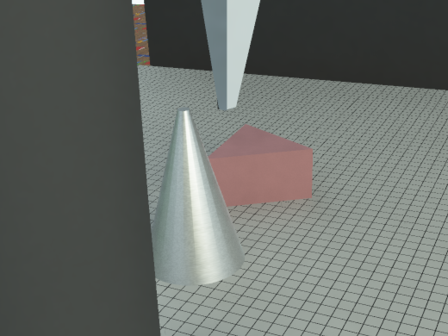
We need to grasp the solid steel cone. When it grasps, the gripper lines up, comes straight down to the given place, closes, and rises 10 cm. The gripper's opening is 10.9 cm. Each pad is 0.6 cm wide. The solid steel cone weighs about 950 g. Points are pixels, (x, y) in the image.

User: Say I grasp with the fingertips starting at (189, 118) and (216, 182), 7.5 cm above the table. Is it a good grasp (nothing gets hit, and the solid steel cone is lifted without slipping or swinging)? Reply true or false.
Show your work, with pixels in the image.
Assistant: Way in: clear.
The fingers overlap it by 1.4 cm from their tips.
They meet a corner or a slope.
That's too steep for friction to hold.
Answer: false
